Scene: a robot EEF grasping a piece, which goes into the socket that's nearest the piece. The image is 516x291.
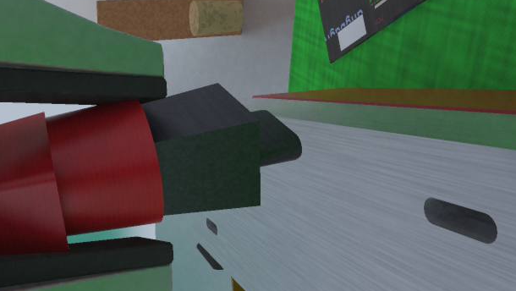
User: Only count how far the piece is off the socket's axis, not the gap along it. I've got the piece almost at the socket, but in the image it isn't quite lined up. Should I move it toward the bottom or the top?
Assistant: bottom

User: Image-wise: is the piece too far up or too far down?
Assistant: Too far up

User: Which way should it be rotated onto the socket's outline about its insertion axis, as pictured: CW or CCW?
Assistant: CCW

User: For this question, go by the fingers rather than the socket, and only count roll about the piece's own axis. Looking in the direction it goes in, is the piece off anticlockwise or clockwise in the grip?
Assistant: clockwise

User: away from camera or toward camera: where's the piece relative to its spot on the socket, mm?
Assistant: away from camera, 5 mm

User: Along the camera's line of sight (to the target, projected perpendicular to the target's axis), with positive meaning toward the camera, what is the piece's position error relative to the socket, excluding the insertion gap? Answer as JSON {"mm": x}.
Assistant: {"mm": -5}

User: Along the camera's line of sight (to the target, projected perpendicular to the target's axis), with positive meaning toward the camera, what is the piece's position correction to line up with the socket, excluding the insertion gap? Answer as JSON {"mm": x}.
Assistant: {"mm": 5}

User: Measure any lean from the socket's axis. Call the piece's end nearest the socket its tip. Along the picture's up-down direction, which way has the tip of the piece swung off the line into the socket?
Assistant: Upward

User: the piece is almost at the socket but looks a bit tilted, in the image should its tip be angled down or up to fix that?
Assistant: its tip should be angled down.
